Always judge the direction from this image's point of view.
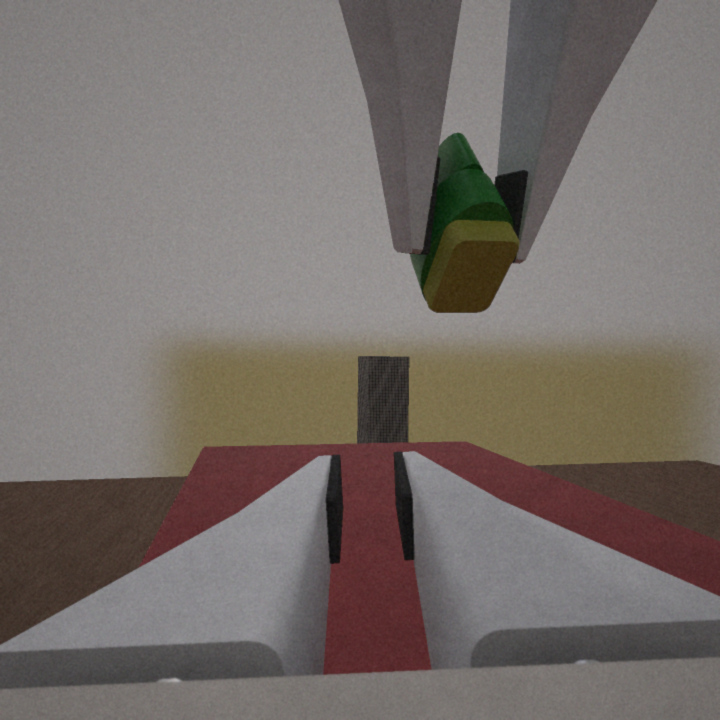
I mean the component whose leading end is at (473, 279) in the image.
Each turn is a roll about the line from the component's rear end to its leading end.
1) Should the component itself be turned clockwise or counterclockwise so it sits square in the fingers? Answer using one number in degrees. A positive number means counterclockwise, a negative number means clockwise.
-5
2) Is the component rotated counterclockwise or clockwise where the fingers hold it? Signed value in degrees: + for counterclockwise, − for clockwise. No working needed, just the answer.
+5
